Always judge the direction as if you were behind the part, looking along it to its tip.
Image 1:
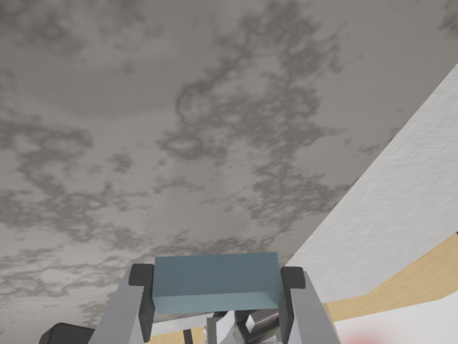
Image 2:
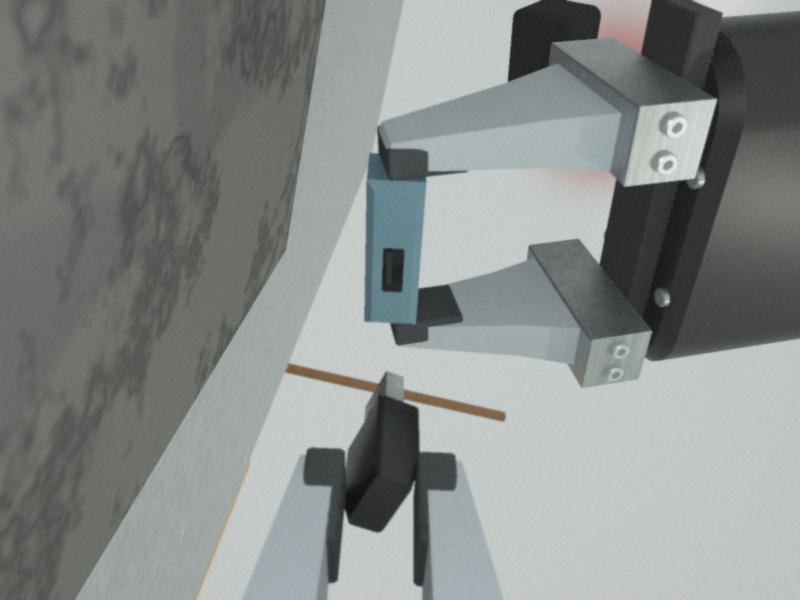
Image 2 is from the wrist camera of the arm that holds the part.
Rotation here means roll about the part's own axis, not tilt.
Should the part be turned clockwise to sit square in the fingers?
no
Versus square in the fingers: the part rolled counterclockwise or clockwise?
clockwise
